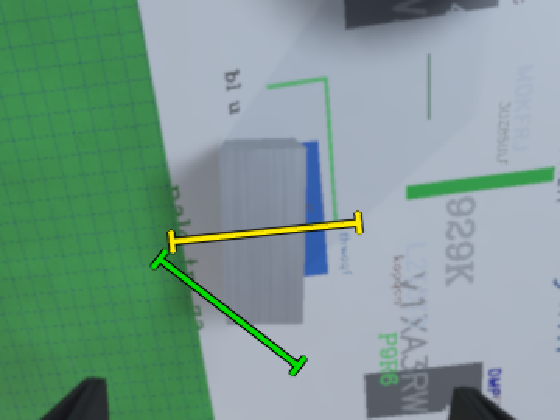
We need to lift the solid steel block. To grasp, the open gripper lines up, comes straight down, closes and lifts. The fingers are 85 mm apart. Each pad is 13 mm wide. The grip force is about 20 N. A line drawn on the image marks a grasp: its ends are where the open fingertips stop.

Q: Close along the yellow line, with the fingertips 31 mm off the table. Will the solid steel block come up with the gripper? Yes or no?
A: Yes
